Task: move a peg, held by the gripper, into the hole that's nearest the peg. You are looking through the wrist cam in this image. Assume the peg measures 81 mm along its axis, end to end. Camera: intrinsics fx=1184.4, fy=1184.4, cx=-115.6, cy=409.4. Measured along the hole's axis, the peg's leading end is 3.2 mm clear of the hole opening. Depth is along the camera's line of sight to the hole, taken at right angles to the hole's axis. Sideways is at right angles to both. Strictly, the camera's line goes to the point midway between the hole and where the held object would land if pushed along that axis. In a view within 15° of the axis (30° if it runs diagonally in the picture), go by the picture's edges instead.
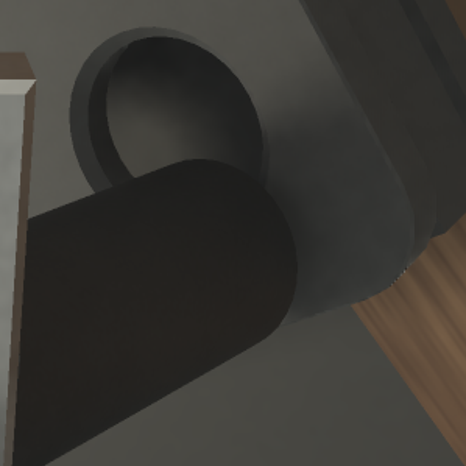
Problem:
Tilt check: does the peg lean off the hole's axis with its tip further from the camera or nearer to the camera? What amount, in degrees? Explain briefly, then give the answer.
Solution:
If it were straight, the peg would be seen about 41° from end-on
It's seen about 37° from end-on
Its tail end leans 41 - 37 = 4° nearer to the camera, so its tip points further from the camera
Answer: Further, 4°
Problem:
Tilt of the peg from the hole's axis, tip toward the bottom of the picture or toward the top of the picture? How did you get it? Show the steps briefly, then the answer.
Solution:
Tip at x=213, y=254
30 mm back along its center line: x=82, y=316
If it were straight, that would be at x=94, y=353
The difference has a component of 36.5 px toward the top of the picture
At about 7.65 px/mm, that's 36.5 / 7.65 = 4.8 mm
Its tail end leans asin(4.8 / 30) = 9° that way, so its tip points toward the bottom of the picture
Answer: Down
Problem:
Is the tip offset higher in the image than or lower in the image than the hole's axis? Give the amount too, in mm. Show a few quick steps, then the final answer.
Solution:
Tip at x=213, y=254, hole at x=163, y=141
Gap along the axis ≈ 3.2 mm
Pushed straight in, it lands at x=225, y=244
Its miss has a component of 120.1 px toward the bottom of the picture
Scale that way ≈ 6.87 px/mm
Offset = 120.1 / 6.87 = 17.5 mm
Answer: Lower, 17.5 mm
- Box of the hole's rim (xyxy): [80, 41, 255, 233]
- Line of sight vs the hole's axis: 39°
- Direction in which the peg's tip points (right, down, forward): [0.73, -0.35, 0.59]
